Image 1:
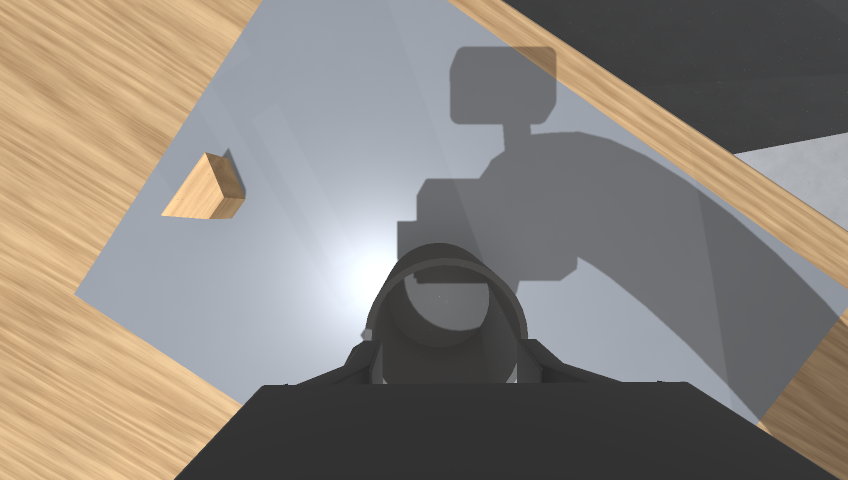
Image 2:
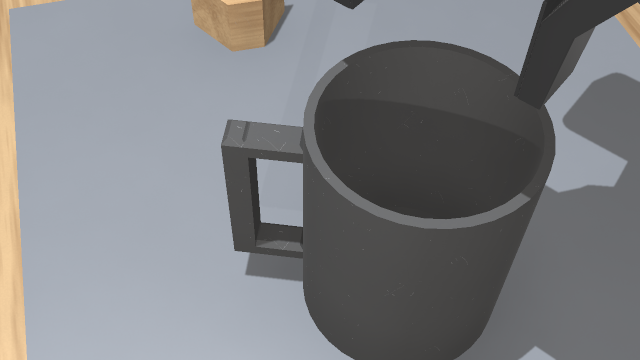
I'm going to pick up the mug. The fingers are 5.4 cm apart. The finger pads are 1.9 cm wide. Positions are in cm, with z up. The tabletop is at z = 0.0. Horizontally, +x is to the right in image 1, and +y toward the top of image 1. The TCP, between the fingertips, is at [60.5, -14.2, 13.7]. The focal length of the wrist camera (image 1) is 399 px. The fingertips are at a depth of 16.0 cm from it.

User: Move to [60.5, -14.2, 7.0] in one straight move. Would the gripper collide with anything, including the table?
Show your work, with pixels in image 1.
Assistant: Path of the gripper's tip: [449, 362] to [442, 319]
Height above the table: 13.7 cm to 7.0 cm
After 3.7 cm, a finger hits the mug at [376, 317].
Answer: Yes

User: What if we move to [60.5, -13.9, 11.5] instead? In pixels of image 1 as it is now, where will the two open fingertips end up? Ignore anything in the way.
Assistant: [387, 339] and [505, 338]

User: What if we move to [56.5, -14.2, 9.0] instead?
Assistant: [315, 329] and [419, 329]

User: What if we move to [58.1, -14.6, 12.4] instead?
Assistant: [330, 361] and [454, 360]

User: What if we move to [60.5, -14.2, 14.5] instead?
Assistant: [380, 371] and [521, 370]
